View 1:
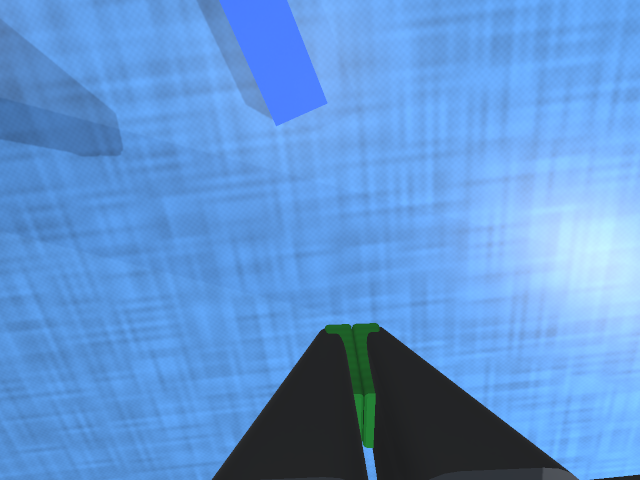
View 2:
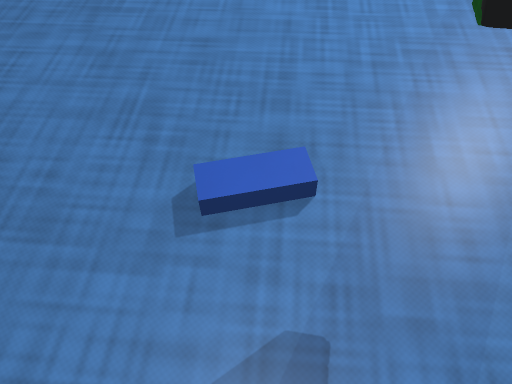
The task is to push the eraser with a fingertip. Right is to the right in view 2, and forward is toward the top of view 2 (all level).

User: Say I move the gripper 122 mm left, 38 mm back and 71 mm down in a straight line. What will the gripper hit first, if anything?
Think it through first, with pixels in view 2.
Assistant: Path of the gripper's tip: (499, 16) to (165, 229)
Height above the table: 82 mm to 11 mm
Nothing is in the way.
Answer: Nothing
